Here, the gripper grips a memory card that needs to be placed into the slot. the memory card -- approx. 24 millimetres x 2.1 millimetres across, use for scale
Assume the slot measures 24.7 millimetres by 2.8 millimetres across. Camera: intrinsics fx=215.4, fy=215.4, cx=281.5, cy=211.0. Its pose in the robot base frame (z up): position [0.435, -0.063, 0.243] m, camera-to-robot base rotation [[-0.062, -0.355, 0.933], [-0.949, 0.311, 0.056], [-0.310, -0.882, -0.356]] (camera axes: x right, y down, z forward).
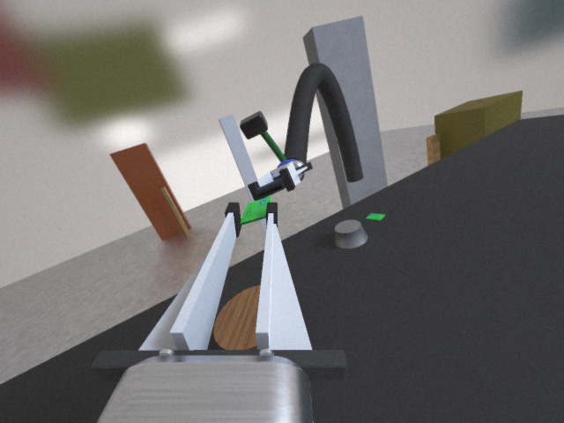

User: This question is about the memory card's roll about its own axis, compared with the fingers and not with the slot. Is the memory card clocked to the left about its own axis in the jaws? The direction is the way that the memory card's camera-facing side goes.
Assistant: yes

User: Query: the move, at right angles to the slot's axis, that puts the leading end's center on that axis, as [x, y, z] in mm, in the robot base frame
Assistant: [-0.5, -8.9, 0.6]

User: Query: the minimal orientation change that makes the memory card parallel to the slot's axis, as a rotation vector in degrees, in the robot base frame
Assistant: [1, 11, 10]

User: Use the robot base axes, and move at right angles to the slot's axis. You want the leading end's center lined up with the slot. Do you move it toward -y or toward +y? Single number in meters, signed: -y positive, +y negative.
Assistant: 0.0089

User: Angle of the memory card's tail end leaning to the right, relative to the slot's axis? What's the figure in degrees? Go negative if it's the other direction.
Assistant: -2

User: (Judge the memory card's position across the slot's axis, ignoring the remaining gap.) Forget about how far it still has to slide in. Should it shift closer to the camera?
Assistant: Yes

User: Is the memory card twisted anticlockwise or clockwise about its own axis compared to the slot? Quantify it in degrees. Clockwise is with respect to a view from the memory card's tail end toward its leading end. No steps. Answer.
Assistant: clockwise, 2 degrees

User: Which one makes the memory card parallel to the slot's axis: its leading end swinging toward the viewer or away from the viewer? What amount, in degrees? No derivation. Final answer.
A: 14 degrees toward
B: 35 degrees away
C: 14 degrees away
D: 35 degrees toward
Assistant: C

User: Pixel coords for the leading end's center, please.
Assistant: (259, 200)

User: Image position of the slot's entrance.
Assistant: (270, 191)

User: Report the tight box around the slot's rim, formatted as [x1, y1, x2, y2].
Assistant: [258, 185, 281, 197]

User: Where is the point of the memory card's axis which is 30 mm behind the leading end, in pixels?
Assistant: (252, 219)

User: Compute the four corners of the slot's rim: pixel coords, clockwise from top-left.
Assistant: (258, 195), (280, 185), (281, 187), (259, 197)

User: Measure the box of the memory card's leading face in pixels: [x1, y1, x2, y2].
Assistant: [247, 195, 272, 205]

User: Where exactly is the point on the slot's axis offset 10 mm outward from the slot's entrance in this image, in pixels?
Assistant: (269, 194)

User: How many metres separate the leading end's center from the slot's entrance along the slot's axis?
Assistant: Hard to tell from this far: probably 0.0120 to 0.0340 m. A closer look would help.

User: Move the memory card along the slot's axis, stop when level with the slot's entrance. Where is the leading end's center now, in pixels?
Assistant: (261, 194)
